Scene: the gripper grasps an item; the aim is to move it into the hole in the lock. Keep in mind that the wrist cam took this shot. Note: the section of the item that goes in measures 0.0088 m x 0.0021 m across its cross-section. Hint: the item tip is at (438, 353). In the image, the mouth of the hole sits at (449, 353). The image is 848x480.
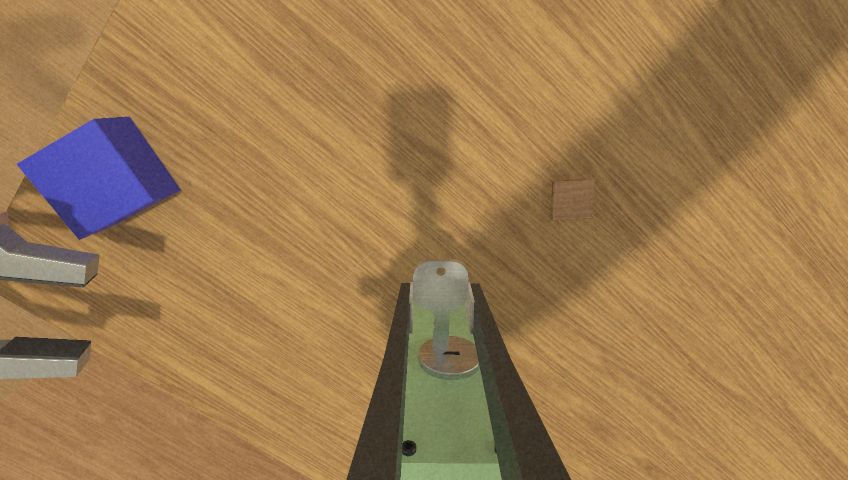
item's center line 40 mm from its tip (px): (440, 276)
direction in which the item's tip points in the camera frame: [-0.01, 0.94, 0.34]
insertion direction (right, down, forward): [-0.01, 0.94, 0.34]
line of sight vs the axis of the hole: 54°
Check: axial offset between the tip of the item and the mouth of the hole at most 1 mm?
yes
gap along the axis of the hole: 0.2 mm
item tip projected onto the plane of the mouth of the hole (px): (438, 353)
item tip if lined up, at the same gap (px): (449, 352)
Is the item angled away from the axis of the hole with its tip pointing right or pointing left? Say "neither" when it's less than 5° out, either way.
neither
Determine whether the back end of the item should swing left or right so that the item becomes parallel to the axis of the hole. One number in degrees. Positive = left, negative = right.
0
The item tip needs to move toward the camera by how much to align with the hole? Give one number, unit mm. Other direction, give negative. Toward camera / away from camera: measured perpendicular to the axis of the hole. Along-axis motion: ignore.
-0.8
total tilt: 0°
